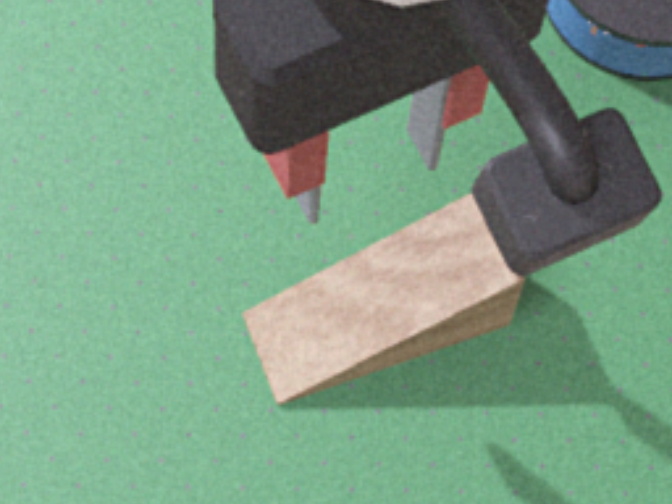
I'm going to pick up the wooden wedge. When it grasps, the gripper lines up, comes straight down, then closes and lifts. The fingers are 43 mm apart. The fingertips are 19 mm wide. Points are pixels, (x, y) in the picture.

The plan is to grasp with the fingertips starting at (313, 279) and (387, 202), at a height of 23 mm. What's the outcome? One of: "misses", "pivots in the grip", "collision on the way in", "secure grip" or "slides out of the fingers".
slides out of the fingers
